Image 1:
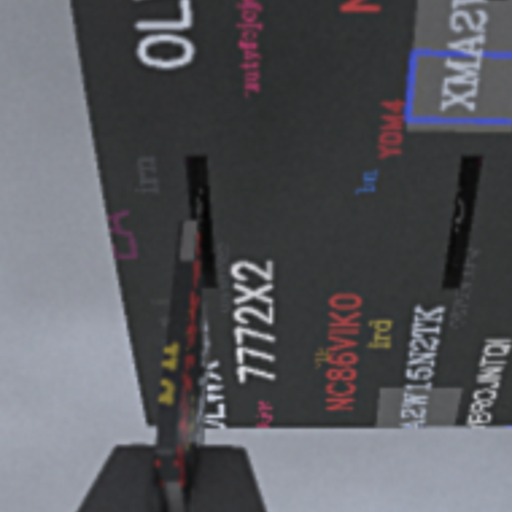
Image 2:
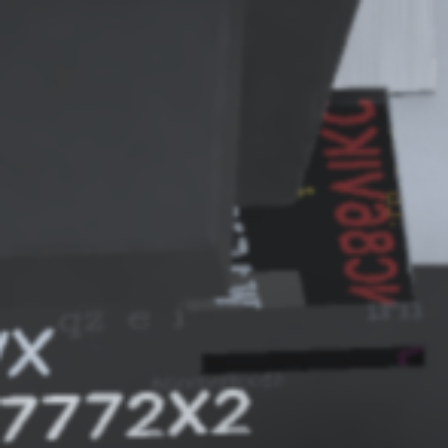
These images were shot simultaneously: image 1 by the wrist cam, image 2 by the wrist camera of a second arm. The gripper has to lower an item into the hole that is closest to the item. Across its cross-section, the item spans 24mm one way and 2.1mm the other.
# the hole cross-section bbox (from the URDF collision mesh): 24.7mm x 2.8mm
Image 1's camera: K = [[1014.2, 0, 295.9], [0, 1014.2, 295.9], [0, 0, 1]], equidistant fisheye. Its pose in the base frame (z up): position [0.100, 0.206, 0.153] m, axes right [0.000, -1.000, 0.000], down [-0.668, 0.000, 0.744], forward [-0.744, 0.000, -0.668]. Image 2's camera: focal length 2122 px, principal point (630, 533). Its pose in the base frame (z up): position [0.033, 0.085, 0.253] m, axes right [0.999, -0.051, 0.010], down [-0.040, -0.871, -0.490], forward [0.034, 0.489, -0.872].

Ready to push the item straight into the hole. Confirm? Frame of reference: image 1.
Yes. It's lined up and straight, so slide it straight in.
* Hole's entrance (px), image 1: (202, 225)
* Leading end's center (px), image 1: (196, 289)
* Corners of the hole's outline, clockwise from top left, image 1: (184, 154), (206, 154), (217, 288), (197, 288)
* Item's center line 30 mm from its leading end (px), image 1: (178, 498)
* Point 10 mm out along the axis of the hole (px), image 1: (196, 281)
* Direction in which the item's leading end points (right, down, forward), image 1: [0.00, -0.74, 0.67]
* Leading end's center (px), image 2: (301, 299)
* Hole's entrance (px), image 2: (312, 360)
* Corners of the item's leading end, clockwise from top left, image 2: (188, 295), (414, 287), (414, 303), (187, 311)
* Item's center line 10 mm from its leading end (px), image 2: (289, 241)
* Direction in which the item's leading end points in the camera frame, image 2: [-0.01, 0.49, 0.87]
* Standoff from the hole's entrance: 11.5 mm
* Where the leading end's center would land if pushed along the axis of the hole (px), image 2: (314, 360)
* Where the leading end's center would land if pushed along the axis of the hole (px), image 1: (201, 225)
